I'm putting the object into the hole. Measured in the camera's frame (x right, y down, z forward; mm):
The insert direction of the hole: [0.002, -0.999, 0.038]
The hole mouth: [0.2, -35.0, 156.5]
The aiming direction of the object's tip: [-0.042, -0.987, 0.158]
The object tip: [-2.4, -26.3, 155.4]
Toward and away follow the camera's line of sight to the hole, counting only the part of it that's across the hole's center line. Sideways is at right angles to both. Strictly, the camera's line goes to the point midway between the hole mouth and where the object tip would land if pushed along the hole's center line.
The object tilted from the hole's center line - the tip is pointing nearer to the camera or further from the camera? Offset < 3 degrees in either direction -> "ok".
further
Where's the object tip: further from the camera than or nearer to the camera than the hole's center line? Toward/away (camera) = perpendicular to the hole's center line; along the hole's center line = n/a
nearer
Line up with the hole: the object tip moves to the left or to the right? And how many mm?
right, 2.5 mm
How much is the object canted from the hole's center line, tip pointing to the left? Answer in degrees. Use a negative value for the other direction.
2
